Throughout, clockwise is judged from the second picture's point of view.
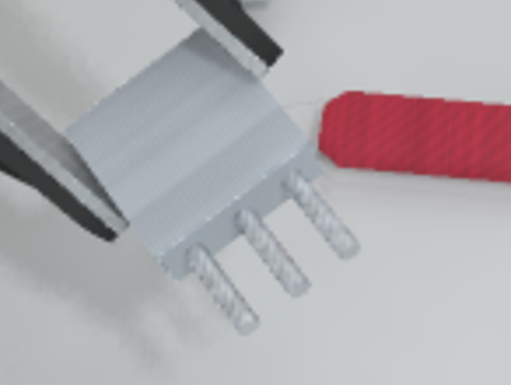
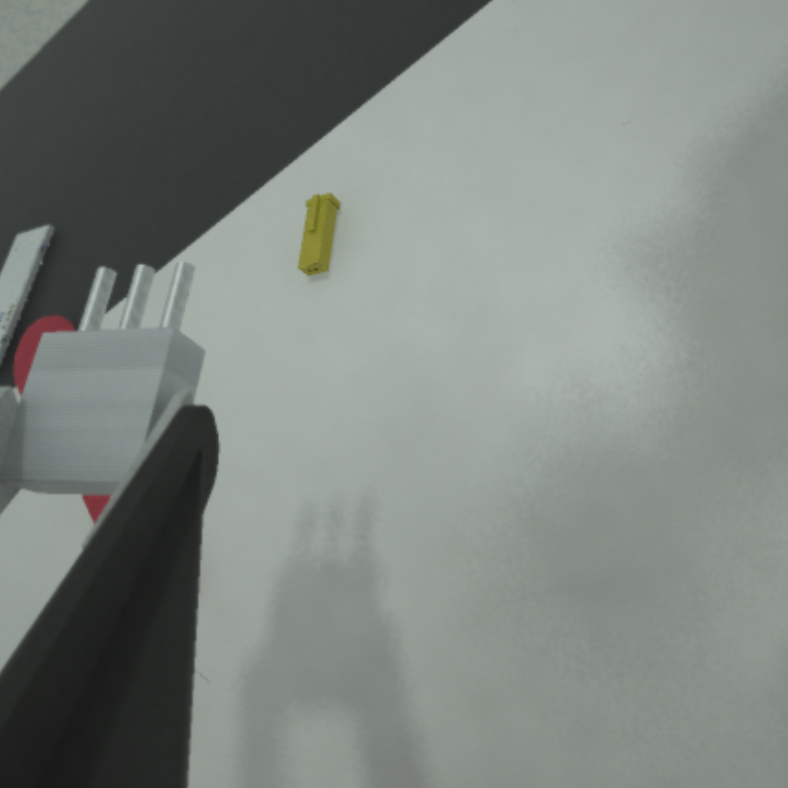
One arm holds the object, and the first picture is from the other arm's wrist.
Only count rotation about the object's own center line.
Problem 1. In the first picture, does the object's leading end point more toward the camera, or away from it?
toward
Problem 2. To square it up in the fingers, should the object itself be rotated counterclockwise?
no
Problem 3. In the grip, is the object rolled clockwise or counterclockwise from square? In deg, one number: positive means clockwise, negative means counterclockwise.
-14
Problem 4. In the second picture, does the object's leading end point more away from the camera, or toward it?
away
